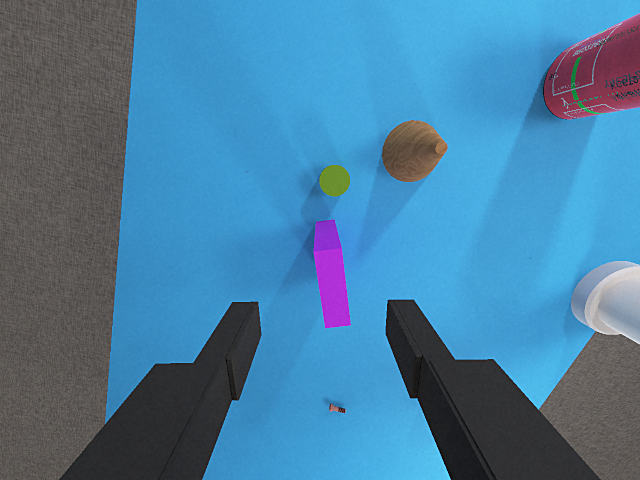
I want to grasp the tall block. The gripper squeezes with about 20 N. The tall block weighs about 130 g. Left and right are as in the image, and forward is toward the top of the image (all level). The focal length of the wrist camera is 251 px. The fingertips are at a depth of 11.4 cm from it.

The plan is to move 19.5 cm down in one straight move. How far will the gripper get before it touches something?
About 15.7 cm
